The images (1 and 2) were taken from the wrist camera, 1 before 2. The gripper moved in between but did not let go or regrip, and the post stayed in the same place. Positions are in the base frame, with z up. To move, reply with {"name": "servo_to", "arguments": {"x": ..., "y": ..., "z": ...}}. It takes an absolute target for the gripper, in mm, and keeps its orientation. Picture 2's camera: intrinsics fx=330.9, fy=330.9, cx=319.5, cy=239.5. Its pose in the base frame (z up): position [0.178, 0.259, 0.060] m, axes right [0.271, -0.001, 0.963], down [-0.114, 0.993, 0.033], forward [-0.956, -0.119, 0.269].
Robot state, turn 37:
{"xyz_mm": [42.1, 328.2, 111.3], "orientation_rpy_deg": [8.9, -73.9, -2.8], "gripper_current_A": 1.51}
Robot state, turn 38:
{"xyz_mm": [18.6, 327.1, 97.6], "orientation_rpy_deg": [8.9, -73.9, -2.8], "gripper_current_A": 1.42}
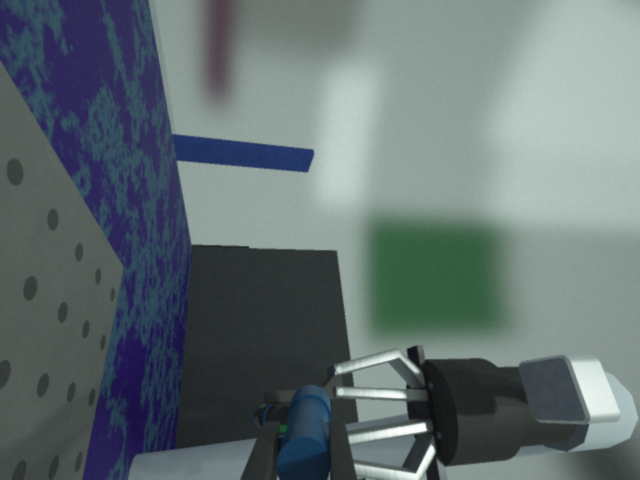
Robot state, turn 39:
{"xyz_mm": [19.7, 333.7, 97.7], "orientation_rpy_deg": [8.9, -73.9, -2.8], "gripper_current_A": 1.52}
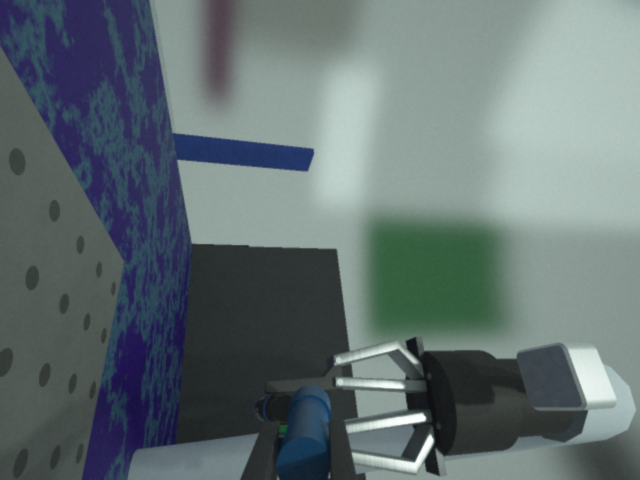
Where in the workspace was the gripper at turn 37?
[42.1, 328.2, 111.3]
